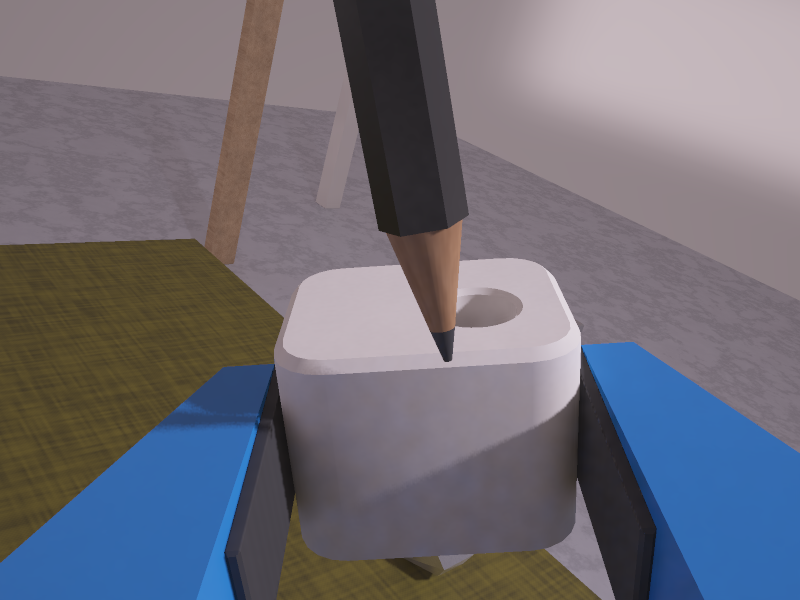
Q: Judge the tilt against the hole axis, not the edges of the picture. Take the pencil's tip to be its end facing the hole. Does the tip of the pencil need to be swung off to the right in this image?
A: No.

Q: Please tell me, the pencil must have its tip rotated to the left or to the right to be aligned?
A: To the left.

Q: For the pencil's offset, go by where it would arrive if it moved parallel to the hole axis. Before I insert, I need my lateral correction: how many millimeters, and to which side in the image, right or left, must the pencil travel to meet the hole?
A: 3.1 mm, right

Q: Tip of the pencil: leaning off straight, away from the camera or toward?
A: Toward

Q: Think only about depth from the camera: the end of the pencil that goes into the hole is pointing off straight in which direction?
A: Toward the camera

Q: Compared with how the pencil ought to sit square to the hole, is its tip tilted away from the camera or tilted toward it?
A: Toward it

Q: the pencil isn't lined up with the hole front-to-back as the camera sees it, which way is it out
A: forward, toward the camera
